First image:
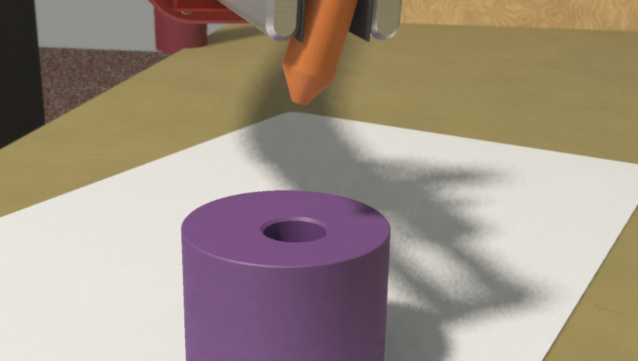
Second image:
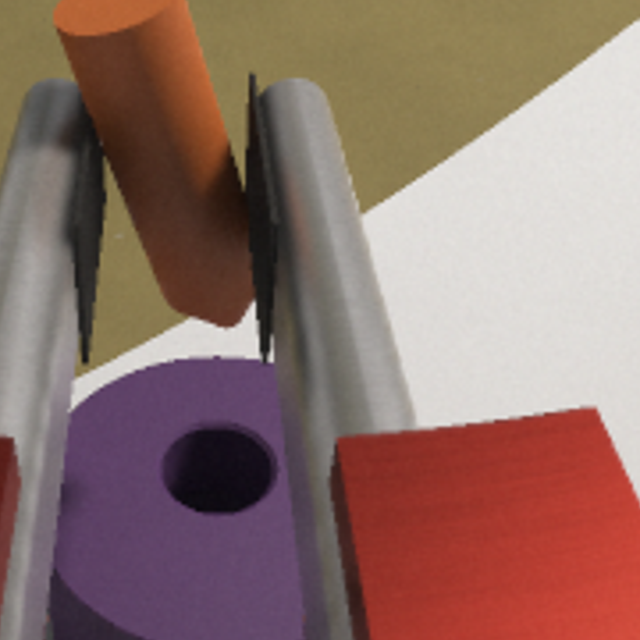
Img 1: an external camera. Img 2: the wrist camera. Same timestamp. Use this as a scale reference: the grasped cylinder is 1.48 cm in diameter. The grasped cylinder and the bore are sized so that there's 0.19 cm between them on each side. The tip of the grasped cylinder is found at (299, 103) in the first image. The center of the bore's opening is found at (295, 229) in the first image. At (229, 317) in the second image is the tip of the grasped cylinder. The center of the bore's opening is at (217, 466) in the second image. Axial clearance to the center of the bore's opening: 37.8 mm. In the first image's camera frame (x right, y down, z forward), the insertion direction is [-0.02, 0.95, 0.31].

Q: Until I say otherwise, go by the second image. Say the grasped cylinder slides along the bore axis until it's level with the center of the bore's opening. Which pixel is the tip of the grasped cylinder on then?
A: (214, 462)

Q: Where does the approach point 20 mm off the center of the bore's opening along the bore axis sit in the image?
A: (224, 397)

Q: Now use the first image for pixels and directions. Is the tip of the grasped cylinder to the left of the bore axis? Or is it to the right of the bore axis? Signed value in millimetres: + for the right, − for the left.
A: 0.7

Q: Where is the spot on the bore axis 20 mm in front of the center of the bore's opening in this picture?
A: (295, 163)

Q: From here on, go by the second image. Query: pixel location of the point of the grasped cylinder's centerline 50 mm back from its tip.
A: (126, 29)

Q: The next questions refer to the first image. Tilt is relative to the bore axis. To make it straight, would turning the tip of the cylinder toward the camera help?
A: No

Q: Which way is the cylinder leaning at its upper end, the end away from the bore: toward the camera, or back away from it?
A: Back away from it

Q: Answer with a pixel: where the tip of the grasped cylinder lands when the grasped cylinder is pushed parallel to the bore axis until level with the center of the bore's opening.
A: (297, 230)

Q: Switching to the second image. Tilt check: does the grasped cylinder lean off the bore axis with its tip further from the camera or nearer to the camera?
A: Further

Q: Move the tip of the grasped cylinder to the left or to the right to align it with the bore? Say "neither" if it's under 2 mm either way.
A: neither
